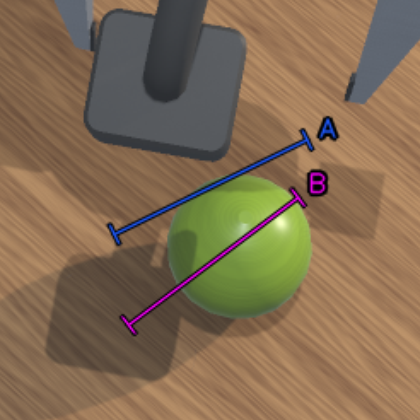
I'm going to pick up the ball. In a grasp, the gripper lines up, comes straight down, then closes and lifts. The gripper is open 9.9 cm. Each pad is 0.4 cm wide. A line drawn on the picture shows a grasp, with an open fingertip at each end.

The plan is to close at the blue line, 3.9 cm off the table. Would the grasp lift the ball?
No
